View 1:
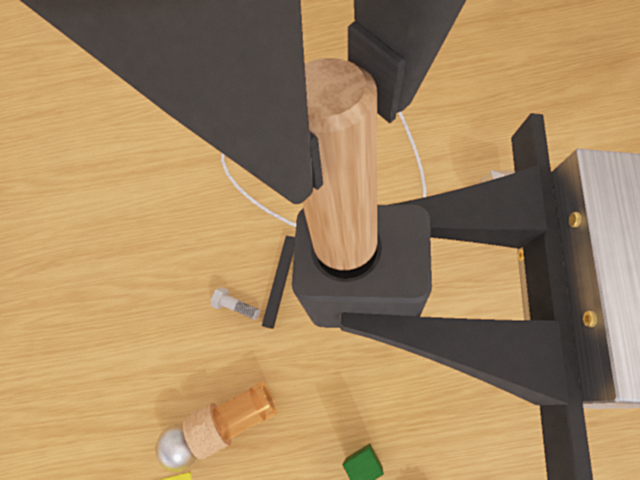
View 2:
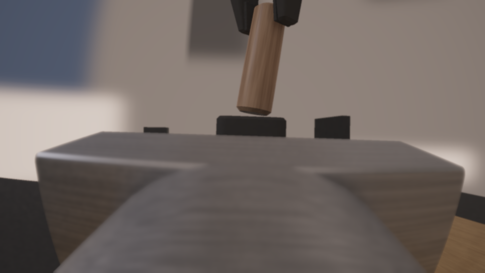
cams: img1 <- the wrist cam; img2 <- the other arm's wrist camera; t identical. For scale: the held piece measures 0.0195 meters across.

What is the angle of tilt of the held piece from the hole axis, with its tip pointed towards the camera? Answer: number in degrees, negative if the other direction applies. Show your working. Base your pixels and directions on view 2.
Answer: Tip at [253, 113]
50 mm back along its center line: [267, 29]
If it were straight, that would be at [255, 27]
The difference has a component of 0.3 px farther from the camera
At about 0.67 px/mm, that's 0.3 / 0.67 = 0.4 mm
Its back end leans asin(0.4 / 50) = 0° that way
So: 0
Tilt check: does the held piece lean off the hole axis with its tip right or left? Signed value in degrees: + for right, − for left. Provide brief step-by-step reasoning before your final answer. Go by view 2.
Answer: Tip at [253, 113]
50 mm back along its center line: [267, 29]
If it were straight, that would be at [255, 27]
The difference has a component of 11.8 px right
At about 1.73 px/mm, that's 11.8 / 1.73 = 6.8 mm
Its back end leans asin(6.8 / 50) = 8° that way, so its tip points left
So: -8
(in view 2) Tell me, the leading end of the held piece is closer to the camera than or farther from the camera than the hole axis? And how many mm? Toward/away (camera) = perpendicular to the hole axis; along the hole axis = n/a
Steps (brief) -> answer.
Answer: View 2: tip at [253, 113], hole at [252, 119]
View 1: tip at [345, 243], hole at [346, 247]
Let g be the gap along the axis, d the offset away from view 2's camera, and s the offset to the right in view 2
s ≈ 0.0 mm
In view 2 it looks 3.4 mm out along the axis: 1.0 g - 0.06 d = 3.4
In view 1 it looks 0.0 mm across the axis (right is positive): -0.98 d + 0.18 s = 0.0
Solving: g = 3.4 mm, d = 0.0 mm
So: 0.0 mm
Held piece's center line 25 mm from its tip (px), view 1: [339, 198]
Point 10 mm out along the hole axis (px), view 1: [344, 236]
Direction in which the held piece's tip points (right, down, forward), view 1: [0.09, 0.48, 0.88]
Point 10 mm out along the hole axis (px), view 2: [253, 101]
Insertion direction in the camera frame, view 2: [-0.03, 1.00, 0.01]
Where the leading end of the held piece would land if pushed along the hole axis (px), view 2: [253, 119]
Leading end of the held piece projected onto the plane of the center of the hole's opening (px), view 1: [345, 247]
